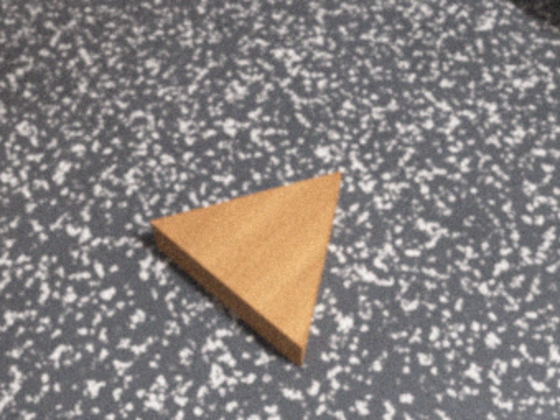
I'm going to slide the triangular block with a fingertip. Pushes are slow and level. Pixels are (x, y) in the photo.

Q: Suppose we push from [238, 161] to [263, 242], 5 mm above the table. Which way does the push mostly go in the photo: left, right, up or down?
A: down

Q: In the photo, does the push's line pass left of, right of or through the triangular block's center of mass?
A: Through it

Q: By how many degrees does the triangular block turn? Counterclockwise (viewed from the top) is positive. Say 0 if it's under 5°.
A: 0
